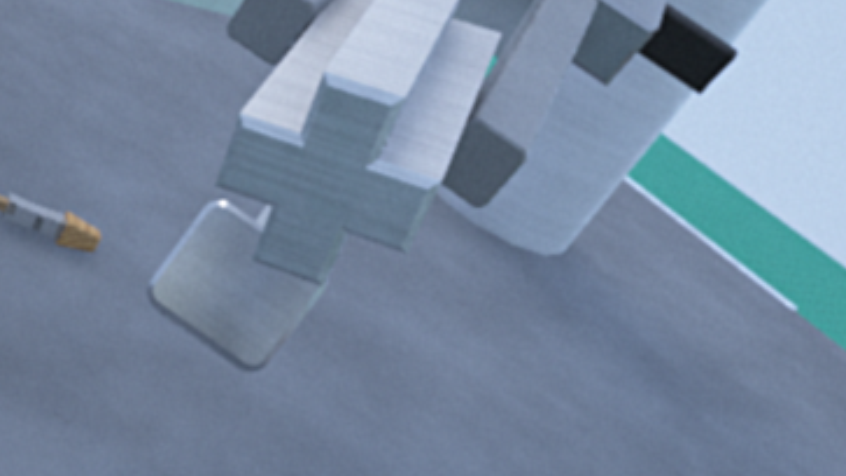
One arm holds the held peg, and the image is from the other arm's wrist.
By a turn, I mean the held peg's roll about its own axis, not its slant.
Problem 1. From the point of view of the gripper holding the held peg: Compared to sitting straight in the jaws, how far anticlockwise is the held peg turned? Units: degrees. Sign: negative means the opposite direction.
-15
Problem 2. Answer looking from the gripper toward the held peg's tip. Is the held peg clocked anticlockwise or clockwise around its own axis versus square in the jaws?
Clockwise
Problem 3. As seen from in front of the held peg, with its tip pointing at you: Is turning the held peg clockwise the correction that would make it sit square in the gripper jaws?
Yes
